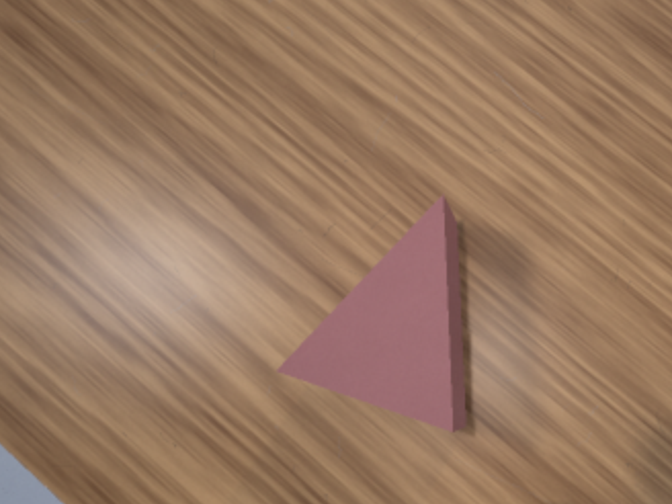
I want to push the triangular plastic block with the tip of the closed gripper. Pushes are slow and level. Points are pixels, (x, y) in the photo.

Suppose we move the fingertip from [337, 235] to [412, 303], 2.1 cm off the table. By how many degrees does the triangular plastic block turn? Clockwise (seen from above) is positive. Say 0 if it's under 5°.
33
